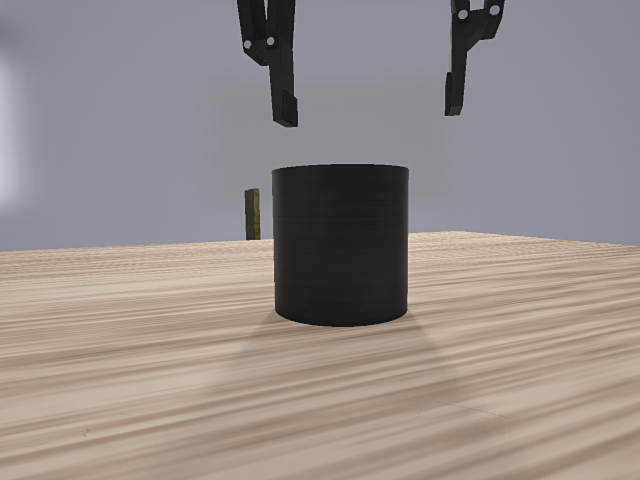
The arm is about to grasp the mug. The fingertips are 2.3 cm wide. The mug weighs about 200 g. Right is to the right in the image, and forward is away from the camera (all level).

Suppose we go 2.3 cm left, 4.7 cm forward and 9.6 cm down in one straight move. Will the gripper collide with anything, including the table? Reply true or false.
false
